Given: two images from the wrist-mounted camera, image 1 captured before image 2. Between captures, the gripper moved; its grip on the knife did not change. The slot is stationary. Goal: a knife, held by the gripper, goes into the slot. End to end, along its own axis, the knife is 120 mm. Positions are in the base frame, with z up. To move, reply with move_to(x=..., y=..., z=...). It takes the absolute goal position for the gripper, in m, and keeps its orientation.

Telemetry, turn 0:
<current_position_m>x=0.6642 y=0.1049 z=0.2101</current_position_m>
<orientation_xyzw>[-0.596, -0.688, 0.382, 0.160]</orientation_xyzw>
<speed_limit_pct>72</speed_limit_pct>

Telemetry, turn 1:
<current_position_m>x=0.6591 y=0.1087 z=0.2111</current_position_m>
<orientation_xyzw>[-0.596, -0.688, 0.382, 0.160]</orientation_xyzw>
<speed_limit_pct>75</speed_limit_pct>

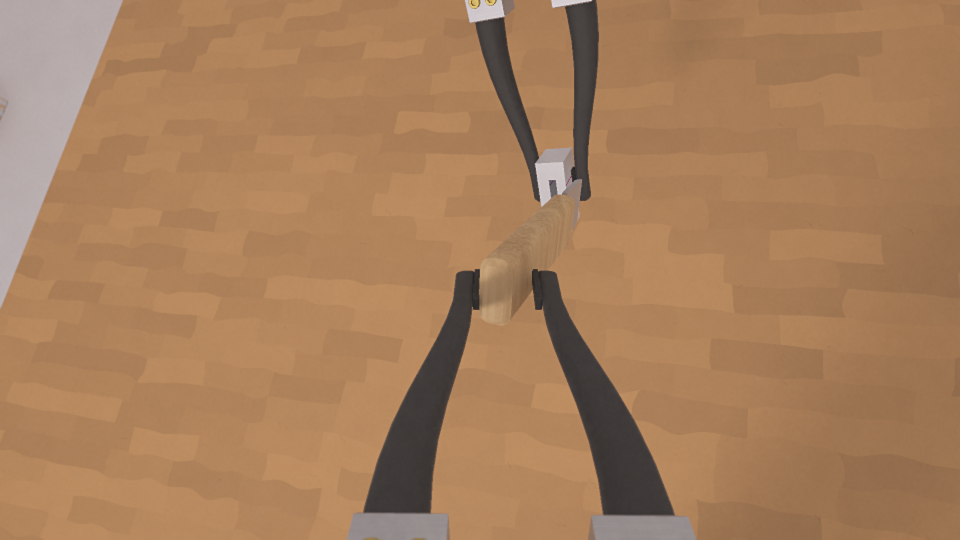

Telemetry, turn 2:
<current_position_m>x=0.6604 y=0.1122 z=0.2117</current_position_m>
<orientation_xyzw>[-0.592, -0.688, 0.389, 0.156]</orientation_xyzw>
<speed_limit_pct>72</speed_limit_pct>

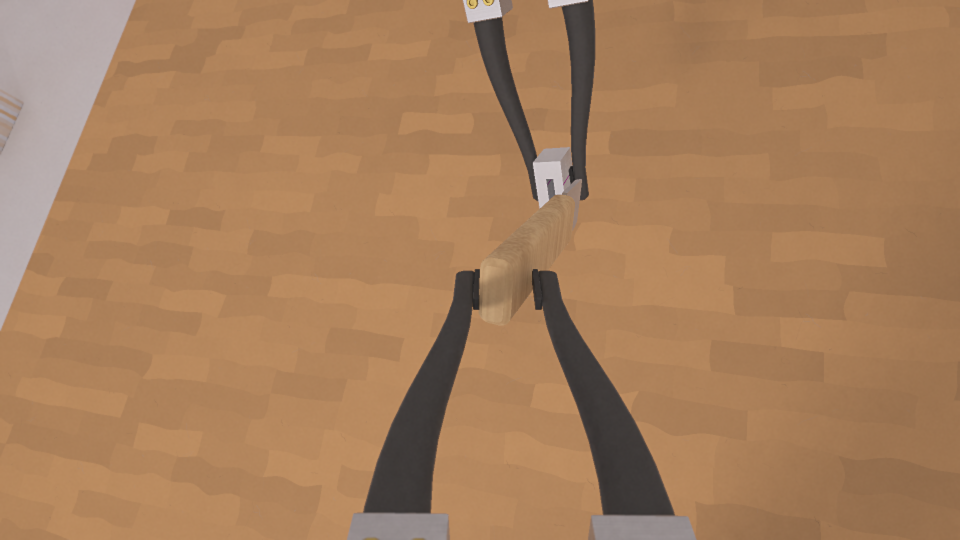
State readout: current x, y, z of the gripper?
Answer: x=0.6604 y=0.1122 z=0.2117
